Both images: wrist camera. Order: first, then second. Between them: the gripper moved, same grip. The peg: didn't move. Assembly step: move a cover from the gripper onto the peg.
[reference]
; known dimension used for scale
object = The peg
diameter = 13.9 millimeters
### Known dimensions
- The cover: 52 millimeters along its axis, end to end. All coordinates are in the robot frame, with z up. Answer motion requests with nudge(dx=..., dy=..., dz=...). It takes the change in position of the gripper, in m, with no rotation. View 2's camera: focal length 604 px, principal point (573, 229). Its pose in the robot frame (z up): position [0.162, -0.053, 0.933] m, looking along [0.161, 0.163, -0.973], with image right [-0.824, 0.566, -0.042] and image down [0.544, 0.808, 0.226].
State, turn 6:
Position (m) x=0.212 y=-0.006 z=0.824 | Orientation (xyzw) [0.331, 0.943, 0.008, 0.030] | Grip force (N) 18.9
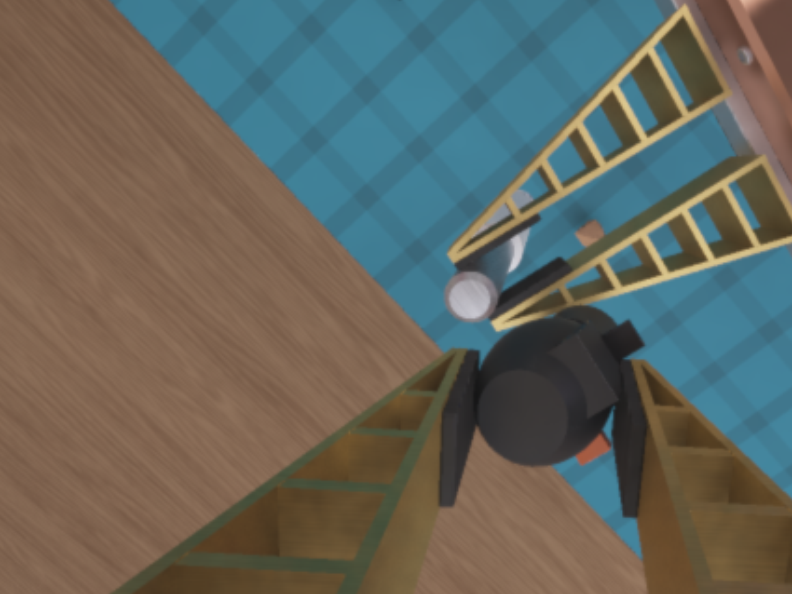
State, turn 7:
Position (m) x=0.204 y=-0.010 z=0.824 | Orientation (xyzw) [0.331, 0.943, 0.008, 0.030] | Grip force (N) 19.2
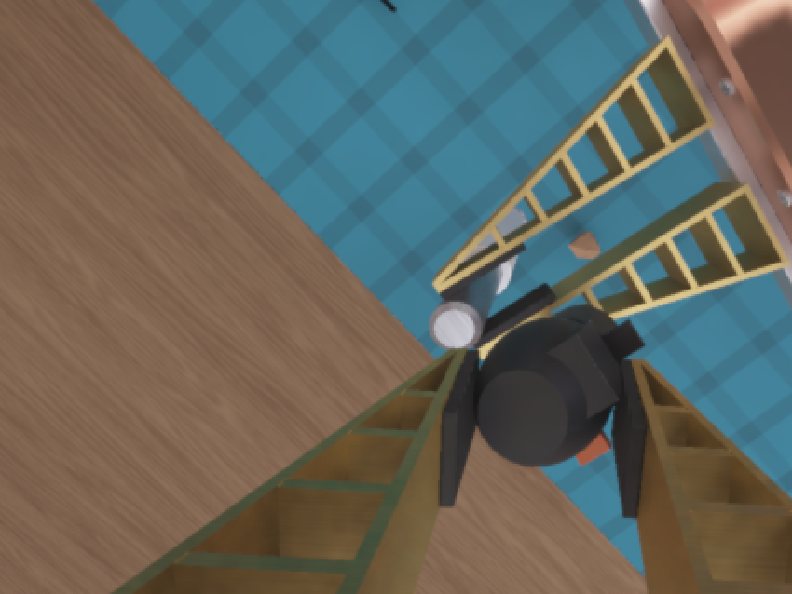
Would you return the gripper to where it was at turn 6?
nudge(dx=0.008, dy=0.004, dz=0.000)
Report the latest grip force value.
19.2 N
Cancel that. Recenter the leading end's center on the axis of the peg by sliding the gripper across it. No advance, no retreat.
nudge(dx=0.026, dy=-0.021, dz=0.002)
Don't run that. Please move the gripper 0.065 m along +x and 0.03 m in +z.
nudge(dx=0.065, dy=0.000, dz=0.030)
